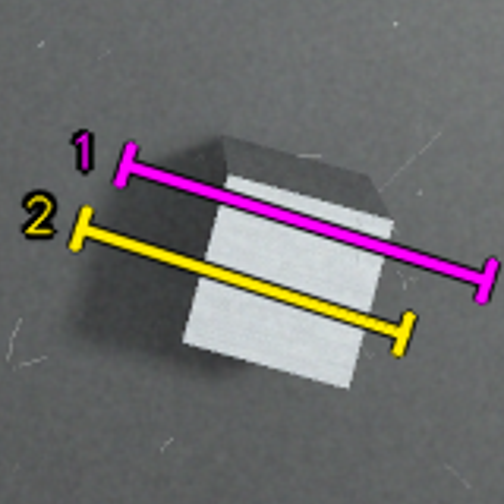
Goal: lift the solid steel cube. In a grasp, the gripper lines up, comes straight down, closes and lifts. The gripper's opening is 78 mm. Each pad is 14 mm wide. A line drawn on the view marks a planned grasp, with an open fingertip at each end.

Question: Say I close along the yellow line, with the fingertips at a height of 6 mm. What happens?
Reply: It's held firmly, and lifts cleanly.
